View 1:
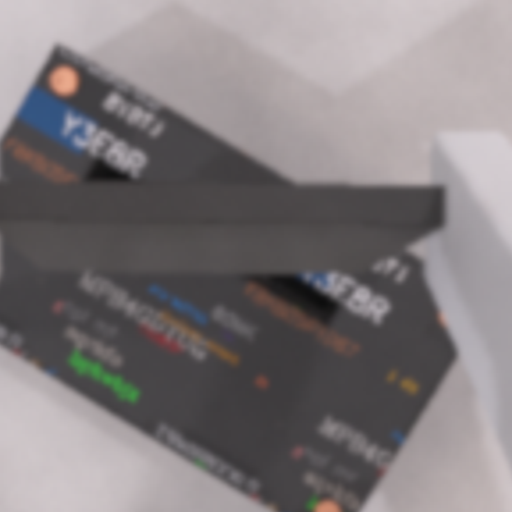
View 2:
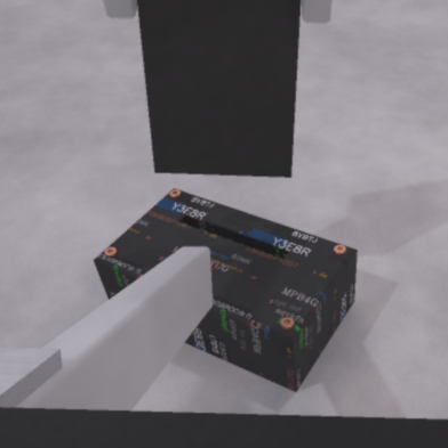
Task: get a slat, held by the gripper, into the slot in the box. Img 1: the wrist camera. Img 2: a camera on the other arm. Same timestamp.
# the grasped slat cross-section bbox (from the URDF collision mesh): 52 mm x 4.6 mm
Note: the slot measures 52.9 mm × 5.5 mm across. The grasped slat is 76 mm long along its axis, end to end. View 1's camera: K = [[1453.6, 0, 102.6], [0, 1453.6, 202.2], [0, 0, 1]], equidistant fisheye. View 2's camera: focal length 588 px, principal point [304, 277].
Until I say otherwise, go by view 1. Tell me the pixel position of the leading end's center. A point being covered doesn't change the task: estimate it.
[201, 258]
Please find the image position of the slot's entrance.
[212, 240]
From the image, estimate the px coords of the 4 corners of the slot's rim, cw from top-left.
[98, 155], [342, 301], [326, 326], [83, 180]
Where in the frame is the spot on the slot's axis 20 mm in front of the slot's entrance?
[205, 246]
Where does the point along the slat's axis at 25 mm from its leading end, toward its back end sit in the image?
[205, 244]
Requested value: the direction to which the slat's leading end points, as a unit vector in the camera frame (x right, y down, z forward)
[0.05, 0.12, 0.99]
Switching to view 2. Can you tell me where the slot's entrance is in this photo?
[232, 234]
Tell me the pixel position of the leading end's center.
[224, 172]
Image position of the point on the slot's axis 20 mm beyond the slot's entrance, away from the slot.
[227, 197]
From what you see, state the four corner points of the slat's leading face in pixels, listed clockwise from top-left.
[156, 167], [291, 172], [291, 178], [154, 173]
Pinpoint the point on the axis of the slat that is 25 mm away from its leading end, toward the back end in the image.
[222, 110]
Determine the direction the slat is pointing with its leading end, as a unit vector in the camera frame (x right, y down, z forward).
[-0.06, 0.80, 0.60]
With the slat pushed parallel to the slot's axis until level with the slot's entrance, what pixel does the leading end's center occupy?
[233, 237]
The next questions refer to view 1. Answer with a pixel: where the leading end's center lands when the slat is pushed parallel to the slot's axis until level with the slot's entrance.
[214, 248]
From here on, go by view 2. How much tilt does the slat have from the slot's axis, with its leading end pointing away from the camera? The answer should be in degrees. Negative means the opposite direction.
-7.4
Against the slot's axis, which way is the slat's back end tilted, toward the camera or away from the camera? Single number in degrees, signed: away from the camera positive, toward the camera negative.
7.4
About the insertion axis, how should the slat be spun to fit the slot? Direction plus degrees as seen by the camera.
CW 30.5°
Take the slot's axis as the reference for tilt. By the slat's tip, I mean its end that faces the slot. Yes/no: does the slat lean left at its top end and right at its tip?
no
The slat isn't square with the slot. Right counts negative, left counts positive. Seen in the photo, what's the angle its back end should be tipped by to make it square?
6.3°
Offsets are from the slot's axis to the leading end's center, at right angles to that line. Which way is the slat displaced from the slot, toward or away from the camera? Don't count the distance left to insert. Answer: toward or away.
toward
